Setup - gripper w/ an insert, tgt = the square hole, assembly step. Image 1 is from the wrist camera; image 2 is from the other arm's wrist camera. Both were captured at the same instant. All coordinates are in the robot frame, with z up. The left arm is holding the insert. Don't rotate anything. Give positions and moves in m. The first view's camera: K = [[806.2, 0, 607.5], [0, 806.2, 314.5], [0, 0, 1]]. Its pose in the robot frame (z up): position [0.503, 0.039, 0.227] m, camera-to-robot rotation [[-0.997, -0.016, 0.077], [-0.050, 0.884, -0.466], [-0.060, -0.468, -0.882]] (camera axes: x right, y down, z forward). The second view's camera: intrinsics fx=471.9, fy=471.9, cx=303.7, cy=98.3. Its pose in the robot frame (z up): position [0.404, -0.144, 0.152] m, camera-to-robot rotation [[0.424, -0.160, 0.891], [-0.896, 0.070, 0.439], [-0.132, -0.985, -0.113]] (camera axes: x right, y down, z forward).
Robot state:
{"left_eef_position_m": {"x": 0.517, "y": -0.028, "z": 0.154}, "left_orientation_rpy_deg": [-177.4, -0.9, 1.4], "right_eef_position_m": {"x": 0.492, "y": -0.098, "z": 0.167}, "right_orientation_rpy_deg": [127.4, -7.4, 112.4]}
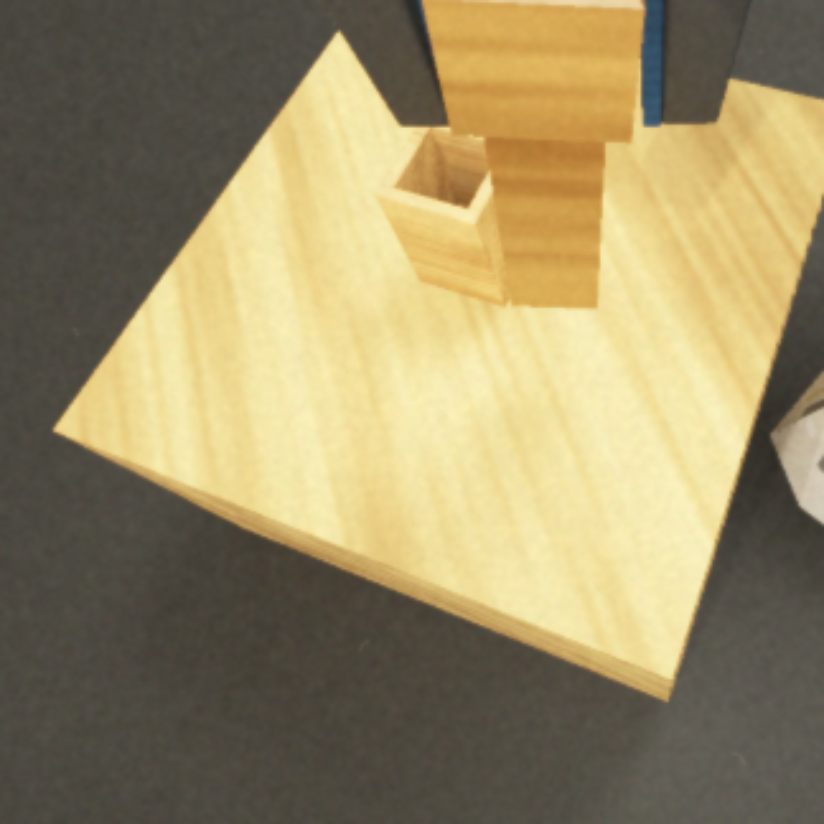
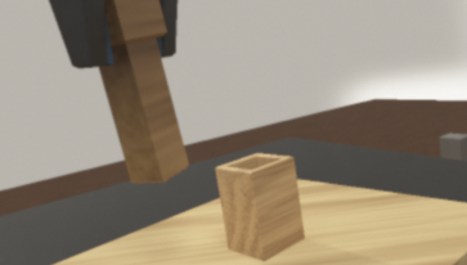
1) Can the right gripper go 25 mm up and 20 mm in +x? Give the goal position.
{"x": 0.512, "y": -0.098, "z": 0.192}
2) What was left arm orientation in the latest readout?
[-177.4, -0.9, 1.4]
